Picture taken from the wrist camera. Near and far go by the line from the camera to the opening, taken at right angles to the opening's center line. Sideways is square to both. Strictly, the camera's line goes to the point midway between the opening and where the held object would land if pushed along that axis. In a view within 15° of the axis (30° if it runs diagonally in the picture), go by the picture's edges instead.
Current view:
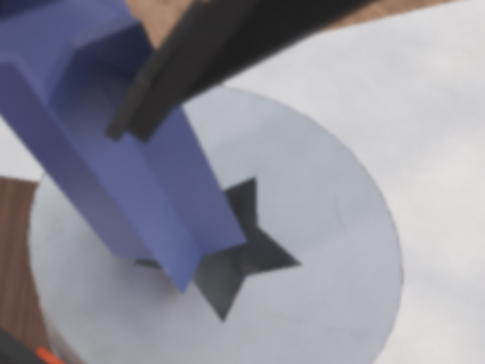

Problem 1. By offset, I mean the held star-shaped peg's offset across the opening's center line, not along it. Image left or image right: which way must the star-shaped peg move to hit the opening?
Image right
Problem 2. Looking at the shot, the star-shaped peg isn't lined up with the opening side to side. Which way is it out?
Left
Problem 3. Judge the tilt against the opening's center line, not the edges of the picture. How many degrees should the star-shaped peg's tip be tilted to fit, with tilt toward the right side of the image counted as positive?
-18°
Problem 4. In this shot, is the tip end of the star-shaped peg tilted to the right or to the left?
It's tilted to the right.
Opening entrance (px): (213, 239)
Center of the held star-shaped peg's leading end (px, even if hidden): (177, 232)
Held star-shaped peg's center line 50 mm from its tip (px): (108, 122)
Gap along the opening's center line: 3.2 mm
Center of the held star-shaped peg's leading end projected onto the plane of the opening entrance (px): (176, 236)
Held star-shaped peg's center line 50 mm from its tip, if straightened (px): (205, 139)
